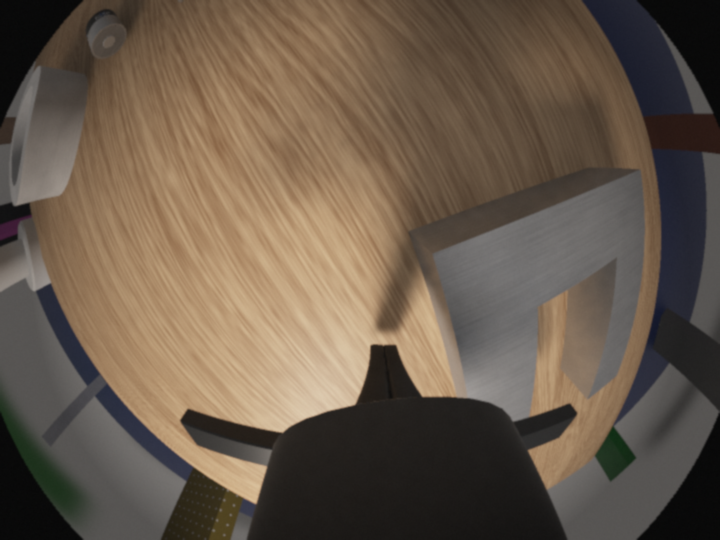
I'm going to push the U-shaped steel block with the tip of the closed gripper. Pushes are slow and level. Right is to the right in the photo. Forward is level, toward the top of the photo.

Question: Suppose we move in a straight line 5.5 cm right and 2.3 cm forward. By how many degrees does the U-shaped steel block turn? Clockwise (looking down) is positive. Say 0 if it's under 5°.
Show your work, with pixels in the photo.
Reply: The push goes from [383, 347] to [511, 295].
In the photo, it goes mostly right.
The center of mass is at [556, 313]. Projected to the push's height, it's at [541, 302].
The push's line passes above the center of mass.
Pushing right, above the center of mass, turns it clockwise.
Answer: 9
